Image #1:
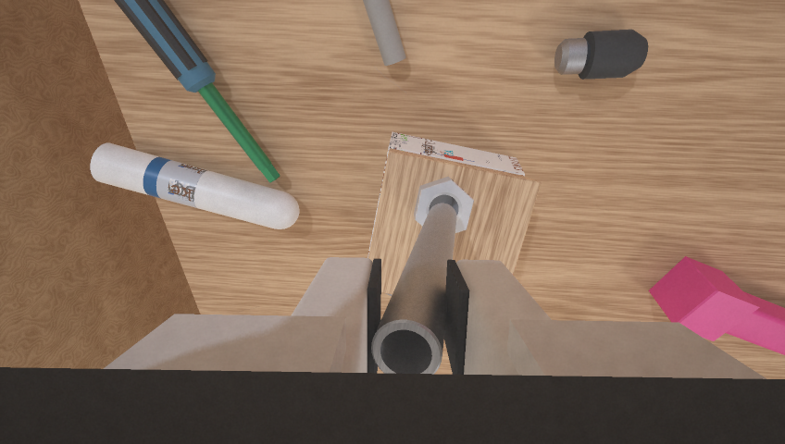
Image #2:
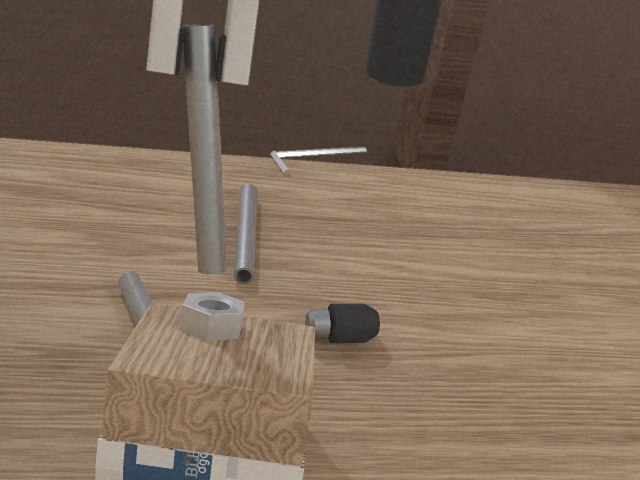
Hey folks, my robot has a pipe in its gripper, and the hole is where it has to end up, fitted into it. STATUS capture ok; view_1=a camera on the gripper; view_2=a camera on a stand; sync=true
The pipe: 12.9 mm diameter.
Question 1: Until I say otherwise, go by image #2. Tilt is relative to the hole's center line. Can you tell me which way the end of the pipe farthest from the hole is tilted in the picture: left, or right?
Left

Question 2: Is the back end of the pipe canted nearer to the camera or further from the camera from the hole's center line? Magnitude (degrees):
nearer, 1.5°

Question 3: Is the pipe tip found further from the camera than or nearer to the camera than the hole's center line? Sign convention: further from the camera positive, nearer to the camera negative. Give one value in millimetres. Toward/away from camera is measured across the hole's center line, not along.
0

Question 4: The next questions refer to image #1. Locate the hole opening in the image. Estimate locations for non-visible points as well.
(444, 210)

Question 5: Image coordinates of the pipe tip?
(442, 217)

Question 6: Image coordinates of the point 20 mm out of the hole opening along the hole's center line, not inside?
(449, 219)

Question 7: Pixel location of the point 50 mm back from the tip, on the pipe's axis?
(432, 253)

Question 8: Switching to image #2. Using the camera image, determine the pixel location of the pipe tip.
(212, 269)

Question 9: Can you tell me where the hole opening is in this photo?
(214, 302)

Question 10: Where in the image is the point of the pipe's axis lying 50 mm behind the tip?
(206, 158)

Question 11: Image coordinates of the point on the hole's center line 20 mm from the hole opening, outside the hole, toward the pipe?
(219, 260)

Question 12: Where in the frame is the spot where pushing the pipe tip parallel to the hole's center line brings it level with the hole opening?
(208, 302)

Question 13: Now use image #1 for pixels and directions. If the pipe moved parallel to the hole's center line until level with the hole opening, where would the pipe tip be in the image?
(438, 210)

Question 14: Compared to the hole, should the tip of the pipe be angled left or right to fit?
Left.
